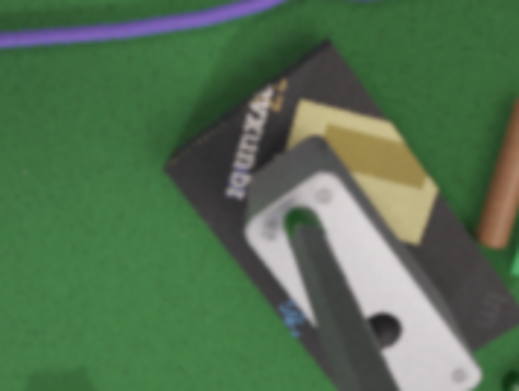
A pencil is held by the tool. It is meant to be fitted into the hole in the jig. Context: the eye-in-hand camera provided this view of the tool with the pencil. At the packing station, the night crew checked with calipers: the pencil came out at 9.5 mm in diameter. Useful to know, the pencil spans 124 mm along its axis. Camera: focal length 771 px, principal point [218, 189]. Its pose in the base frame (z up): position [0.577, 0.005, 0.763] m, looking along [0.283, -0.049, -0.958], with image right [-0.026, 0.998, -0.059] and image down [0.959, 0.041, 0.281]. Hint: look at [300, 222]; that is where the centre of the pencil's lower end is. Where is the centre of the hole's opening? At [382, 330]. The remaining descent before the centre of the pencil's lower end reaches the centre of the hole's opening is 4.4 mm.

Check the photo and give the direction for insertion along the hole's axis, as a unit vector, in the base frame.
[0.00, 0.00, -1.00]
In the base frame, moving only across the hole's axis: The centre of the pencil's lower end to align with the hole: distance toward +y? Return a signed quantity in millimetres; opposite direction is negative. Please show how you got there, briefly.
Move to the right ≈ 13.1 mm, along [-0.29, 0.96, 0.00]
Move away from the viewer ≈ 35.1 mm, along [0.96, 0.29, 0.00]
y: 13.1 × 0.96 + 35.1 × 0.29 = 22.8 mm
=> 22.8
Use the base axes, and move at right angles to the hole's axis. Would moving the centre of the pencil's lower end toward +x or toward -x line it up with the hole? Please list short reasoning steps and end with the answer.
Move to the right ≈ 13.1 mm, along [-0.29, 0.96, 0.00]
Move away from the viewer ≈ 35.1 mm, along [0.96, 0.29, 0.00]
x: 13.1 × -0.29 + 35.1 × 0.96 = 29.9 mm
=> +x
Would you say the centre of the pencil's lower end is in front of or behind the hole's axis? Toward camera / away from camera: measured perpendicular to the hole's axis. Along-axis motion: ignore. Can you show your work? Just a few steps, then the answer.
Leading end at [300, 222], hole at [382, 330]
Gap along the axis ≈ 4.4 mm
Pushed straight in, it lands at [300, 216]
Its miss has a component of 129.4 px toward the viewer
Scale that way ≈ 3.68 px/mm
Offset = 129.4 / 3.68 = 35.2 mm
=> in front
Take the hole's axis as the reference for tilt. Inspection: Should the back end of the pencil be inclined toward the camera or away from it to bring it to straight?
The back end should be inclined 4° toward the camera.
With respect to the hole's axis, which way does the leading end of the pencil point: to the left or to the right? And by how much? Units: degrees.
5° left
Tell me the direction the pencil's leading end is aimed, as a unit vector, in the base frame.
[-0.04, -0.10, -0.99]
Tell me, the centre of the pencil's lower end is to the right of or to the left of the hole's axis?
left
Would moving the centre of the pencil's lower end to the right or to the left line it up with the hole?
right
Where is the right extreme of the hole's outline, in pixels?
[402, 326]
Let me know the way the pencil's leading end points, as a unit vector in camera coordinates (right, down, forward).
[-0.04, -0.32, 0.95]
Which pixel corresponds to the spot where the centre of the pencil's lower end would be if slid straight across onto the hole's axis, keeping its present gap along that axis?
[384, 338]
